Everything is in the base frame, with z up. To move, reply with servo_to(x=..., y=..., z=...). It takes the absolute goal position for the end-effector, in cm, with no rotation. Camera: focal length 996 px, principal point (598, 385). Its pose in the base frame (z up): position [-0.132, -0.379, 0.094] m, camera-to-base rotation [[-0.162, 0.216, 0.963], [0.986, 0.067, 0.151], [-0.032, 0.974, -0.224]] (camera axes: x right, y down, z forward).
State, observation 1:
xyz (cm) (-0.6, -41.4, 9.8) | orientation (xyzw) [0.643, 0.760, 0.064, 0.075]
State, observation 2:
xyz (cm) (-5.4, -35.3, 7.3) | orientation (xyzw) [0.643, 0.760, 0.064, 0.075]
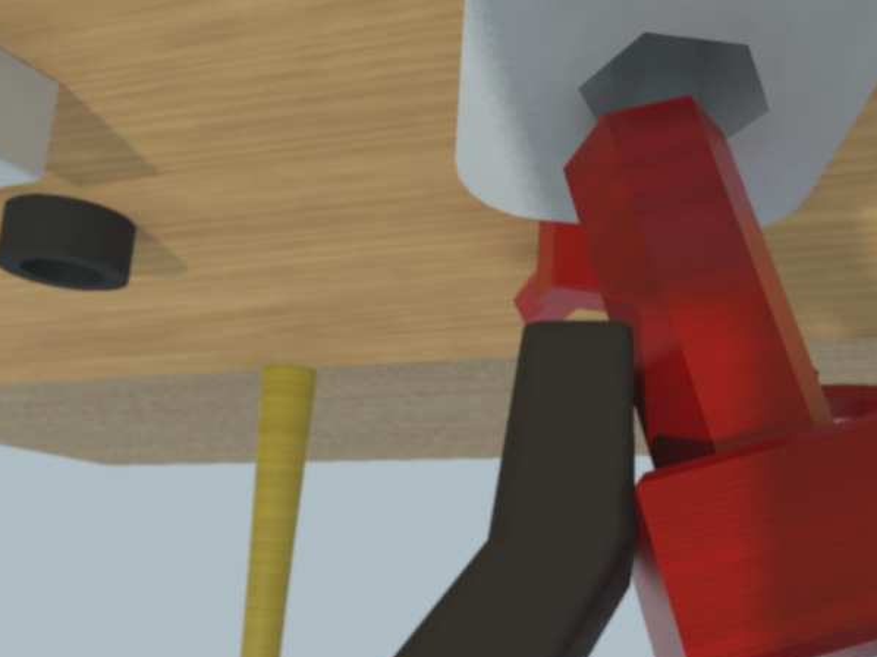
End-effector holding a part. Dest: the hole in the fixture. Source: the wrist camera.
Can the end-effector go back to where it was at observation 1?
servo_to(x=-0.6, y=-41.4, z=9.8)
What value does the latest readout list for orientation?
[0.643, 0.760, 0.064, 0.075]
